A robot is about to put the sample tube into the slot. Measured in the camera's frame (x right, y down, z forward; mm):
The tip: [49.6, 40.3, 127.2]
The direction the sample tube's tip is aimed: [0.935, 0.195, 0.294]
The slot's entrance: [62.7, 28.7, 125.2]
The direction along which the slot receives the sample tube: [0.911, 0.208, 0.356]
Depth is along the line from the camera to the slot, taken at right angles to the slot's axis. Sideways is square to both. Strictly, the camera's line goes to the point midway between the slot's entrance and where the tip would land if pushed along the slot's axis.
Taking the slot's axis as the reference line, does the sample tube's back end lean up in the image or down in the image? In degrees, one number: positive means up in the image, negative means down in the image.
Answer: 0
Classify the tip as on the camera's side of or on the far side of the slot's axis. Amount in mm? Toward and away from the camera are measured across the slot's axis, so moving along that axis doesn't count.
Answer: Far side, 8.4 mm
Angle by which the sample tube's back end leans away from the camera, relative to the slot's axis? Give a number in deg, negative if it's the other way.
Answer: 4
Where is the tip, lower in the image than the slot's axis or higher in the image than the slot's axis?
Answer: Lower
